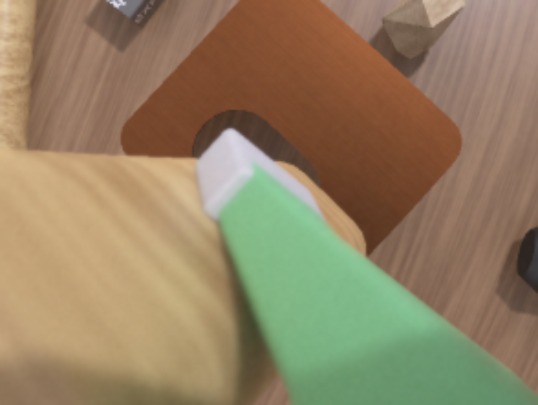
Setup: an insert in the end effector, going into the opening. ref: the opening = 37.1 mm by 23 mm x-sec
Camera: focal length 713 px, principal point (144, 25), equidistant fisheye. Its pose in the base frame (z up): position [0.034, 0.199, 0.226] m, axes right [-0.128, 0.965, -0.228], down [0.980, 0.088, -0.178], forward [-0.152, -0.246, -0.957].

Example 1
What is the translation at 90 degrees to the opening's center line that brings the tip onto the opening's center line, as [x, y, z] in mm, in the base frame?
[-10.2, -11.9, 0.0]
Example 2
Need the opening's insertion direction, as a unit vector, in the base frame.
[0.00, 0.00, -1.00]
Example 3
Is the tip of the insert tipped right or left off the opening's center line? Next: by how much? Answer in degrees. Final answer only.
right, 11°
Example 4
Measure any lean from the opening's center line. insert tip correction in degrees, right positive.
-11
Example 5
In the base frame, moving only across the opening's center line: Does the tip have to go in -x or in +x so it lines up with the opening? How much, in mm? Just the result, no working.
-x, 10 mm
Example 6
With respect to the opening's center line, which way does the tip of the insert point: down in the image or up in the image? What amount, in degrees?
down, 1°
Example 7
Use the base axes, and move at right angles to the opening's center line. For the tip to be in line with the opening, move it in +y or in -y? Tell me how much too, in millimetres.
-y, 12 mm
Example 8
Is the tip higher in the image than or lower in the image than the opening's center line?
lower
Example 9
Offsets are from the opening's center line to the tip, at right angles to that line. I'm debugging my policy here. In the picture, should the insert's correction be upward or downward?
Upward
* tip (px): (295, 231)
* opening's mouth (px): (256, 174)
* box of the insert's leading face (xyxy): [228, 161, 365, 300]
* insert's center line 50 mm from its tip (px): (224, 260)
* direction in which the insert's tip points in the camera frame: [0.41, 0.18, 0.90]
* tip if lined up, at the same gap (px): (246, 177)
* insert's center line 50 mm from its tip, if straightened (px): (288, 267)
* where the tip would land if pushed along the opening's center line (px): (297, 219)
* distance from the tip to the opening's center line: 16 mm
